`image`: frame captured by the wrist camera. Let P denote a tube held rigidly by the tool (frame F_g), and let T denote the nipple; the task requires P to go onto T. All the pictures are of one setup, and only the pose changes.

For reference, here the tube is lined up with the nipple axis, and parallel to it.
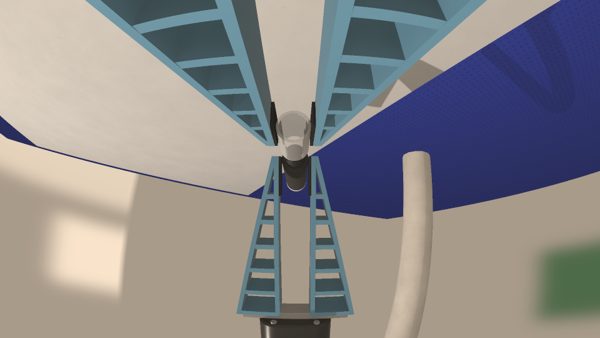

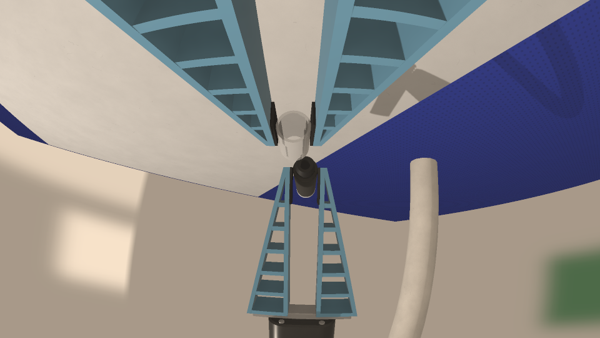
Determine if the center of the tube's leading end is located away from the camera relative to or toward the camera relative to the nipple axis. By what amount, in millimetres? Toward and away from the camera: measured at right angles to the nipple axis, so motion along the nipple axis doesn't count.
Away, 5.1 mm
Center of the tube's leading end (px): (294, 147)
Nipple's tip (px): (305, 164)

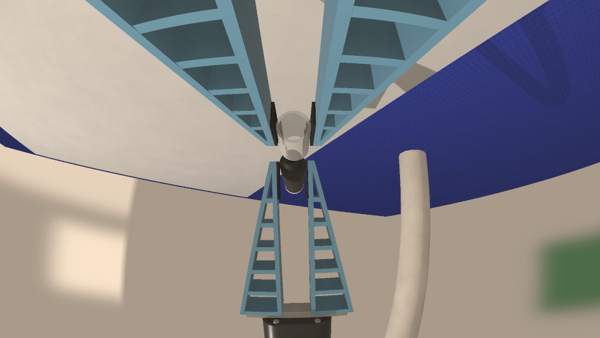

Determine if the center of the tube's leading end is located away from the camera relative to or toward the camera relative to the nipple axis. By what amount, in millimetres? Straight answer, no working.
Away, 1.3 mm
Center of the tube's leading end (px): (294, 147)
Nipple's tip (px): (291, 158)

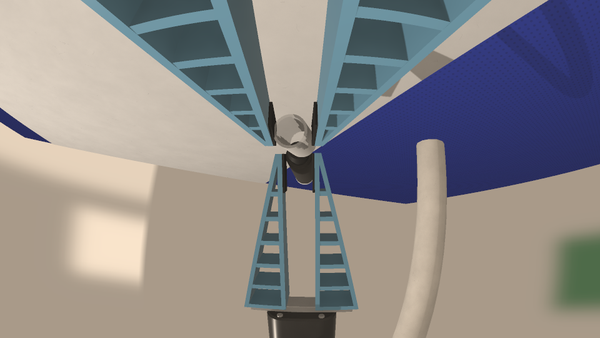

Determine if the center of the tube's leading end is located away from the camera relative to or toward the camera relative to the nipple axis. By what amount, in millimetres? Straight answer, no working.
Away, 0.8 mm
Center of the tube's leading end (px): (302, 143)
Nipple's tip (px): (297, 150)

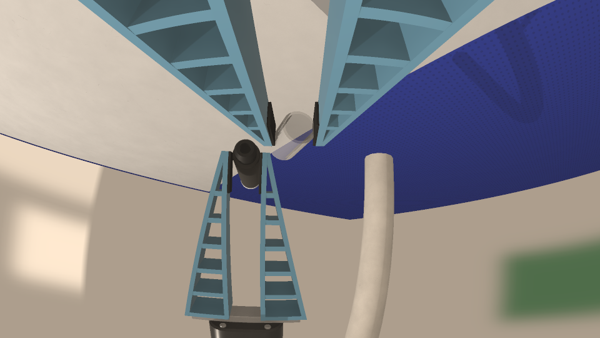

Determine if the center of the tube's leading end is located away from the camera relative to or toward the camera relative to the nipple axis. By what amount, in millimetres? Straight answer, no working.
Away, 0.9 mm
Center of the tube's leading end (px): (283, 146)
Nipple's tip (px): (245, 148)

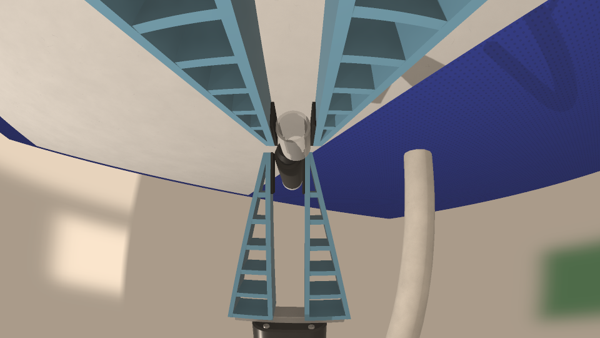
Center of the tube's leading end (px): (296, 147)
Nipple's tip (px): (287, 148)

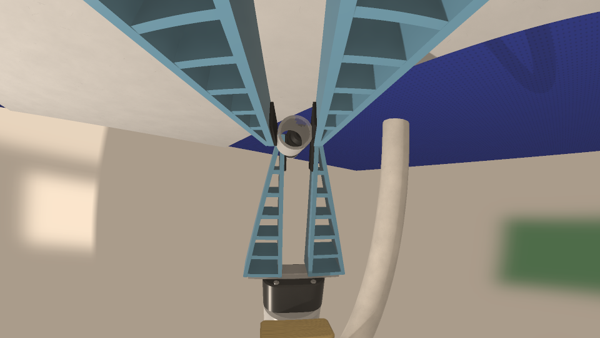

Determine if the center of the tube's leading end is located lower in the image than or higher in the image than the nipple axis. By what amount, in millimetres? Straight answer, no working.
Lower, 10.7 mm
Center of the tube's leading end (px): (290, 141)
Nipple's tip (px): (301, 133)
